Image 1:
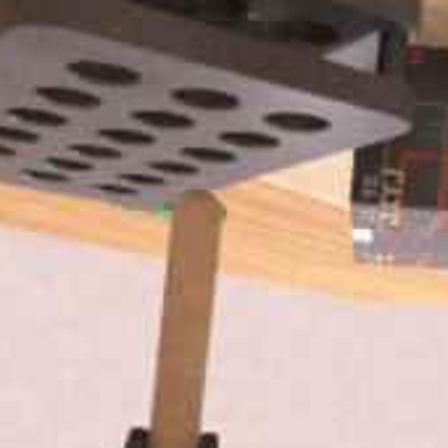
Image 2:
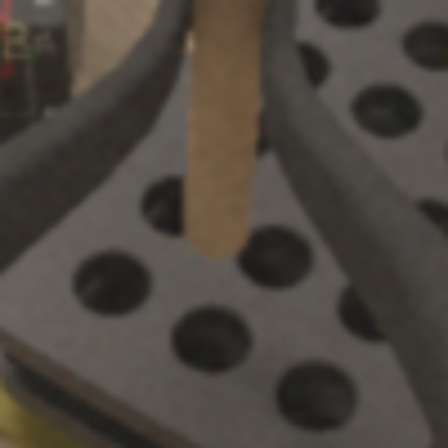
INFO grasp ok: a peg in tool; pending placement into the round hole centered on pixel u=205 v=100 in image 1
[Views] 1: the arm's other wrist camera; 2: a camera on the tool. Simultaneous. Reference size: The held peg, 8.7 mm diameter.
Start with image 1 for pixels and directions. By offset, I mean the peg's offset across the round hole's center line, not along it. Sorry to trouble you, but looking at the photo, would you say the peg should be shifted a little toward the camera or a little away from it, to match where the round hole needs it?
toward
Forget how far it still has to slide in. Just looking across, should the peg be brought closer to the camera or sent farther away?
closer
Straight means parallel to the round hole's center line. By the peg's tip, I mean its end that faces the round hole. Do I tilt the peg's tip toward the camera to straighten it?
No.
